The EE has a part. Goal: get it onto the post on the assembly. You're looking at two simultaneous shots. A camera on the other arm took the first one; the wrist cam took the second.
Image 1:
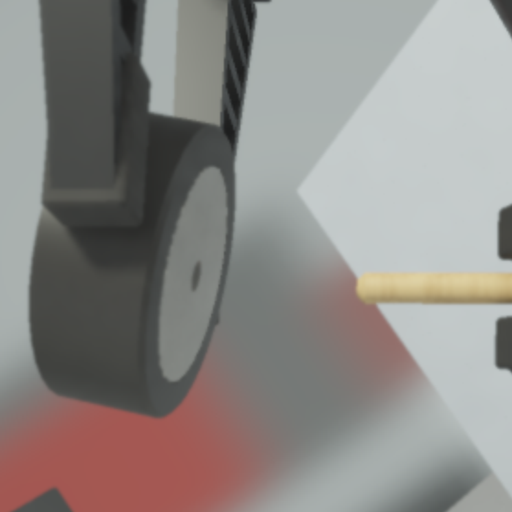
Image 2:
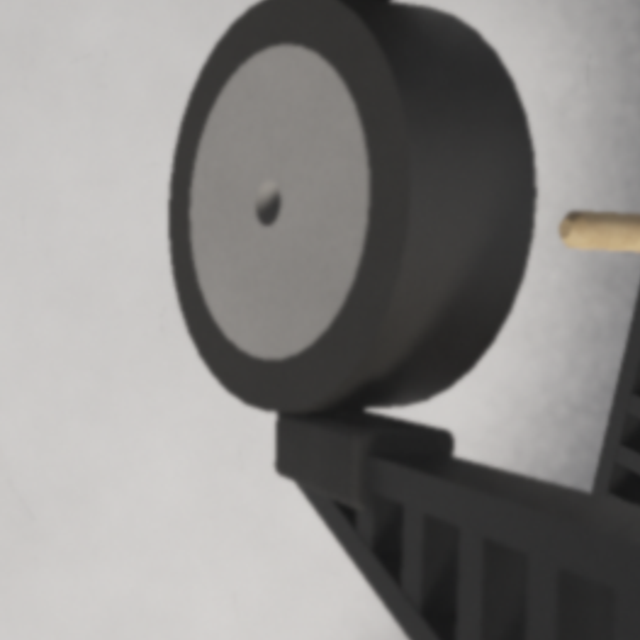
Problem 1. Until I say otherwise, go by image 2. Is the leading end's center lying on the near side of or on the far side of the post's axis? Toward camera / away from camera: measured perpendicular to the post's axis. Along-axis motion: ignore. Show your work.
Image 2: leading end at [385, 209], post at [564, 228]
Image 1: leading end at [196, 276], post at [357, 288]
Let g be the gap along the axis, d the offset away from image 2's camera, and s the offset downward in image 2
s ≈ -1.4 mm
In image 2 it looks 19.5 mm out along the axis: 0.81 g + 0.59 d = 19.5
In image 1 it looks -1.8 mm across the axis (down is positive): 0.98 d - 0.19 s = -1.8
Solving: g = 25.6 mm, d = -2.1 mm
So: Near side

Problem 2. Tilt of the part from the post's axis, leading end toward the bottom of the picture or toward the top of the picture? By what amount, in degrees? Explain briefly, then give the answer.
Leading end at [385, 209]
10 mm back along its center line: [315, 205]
If it were straight, that would be at [306, 205]
The difference has a component of 0.3 px toward the bottom of the picture
At about 8.66 px/mm, that's 0.3 / 8.66 = 0.0 mm
Its rear end leans asin(0.0 / 10) = 0° that way
So: 0°

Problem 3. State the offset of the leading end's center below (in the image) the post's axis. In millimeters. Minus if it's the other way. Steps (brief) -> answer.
Leading end at [385, 209], post at [564, 228]
Gap along the axis ≈ 25.7 mm
Pushed straight on, it lands at [576, 218]
Its miss has a component of 10.9 px toward the top of the picture
Scale that way ≈ 8.06 px/mm
Offset = 10.9 / 8.06 = 1.4 mm
So: -1.4

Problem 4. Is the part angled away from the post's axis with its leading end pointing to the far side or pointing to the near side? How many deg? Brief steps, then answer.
If it were straight, the part would be seen about 62° from end-on
It's seen about 51° from end-on
Its rear end leans 62 - 51 = 11° to the near side, so its leading end points to the far side
So: Far side, 11°
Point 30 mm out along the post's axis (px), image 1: [167, 287]
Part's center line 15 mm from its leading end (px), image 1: [107, 257]
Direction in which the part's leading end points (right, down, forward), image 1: [0.97, 0.22, -0.09]
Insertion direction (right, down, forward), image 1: [1.00, 0.01, -0.08]
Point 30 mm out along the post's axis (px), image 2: [343, 218]
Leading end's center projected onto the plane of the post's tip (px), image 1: [357, 276]
